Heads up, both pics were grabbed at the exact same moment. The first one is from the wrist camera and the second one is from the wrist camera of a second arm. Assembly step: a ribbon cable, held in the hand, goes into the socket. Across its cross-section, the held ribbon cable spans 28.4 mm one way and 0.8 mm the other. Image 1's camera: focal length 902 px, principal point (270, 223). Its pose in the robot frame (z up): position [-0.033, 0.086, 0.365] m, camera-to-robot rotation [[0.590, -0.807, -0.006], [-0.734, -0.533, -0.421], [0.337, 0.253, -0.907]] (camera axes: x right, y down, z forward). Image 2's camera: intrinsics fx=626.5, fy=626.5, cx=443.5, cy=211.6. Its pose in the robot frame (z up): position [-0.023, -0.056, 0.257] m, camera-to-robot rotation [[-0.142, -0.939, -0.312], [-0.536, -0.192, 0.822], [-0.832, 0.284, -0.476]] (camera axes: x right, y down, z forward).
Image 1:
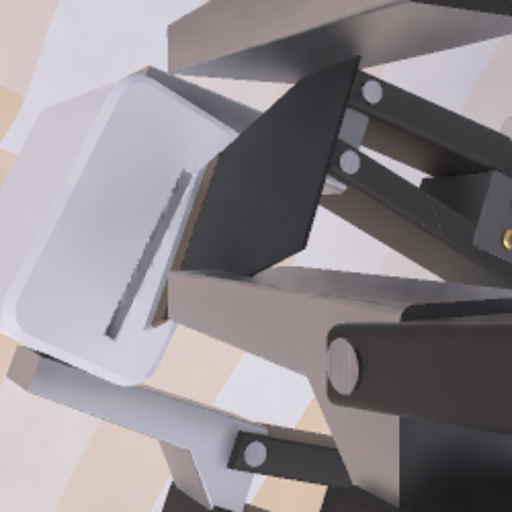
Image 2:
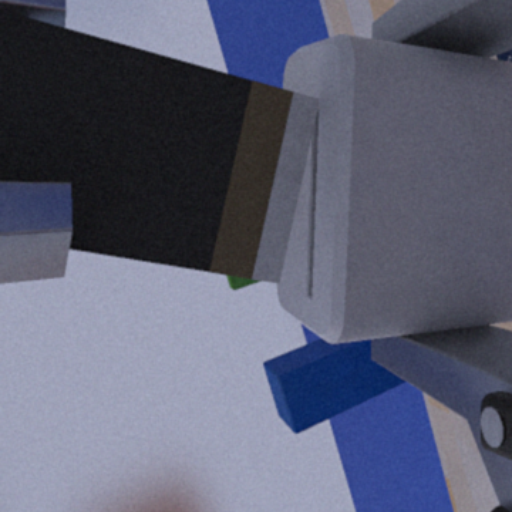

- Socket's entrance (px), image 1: (150, 252)
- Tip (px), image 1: (174, 247)
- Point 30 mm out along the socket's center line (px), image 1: (235, 261)
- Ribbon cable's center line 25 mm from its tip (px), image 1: (230, 206)
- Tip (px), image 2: (299, 190)
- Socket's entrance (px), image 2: (312, 203)
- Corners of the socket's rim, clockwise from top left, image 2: (313, 108), (318, 107), (311, 297), (306, 295)
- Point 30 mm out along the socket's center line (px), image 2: (93, 201)
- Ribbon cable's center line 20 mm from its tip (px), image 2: (156, 159)
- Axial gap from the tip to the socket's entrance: 3.0 mm
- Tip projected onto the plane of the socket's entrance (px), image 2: (318, 191)
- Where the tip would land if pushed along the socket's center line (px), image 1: (167, 247)

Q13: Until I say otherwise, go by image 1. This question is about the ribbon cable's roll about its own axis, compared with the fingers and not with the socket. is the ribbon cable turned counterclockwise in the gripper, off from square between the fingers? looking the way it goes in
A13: no

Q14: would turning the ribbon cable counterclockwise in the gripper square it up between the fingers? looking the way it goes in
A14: yes

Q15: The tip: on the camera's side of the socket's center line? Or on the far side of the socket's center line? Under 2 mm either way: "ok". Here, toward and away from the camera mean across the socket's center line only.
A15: Far side

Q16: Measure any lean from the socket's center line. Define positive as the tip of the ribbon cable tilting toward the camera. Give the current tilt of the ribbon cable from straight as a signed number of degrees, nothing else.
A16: -7

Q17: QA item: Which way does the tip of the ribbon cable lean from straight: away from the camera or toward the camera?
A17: The tip leans 7° away from the camera.

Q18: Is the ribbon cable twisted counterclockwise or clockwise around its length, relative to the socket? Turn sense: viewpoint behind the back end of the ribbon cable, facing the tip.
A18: Counterclockwise

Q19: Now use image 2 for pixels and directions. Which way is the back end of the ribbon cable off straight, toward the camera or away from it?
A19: Away from the camera, by 11°.
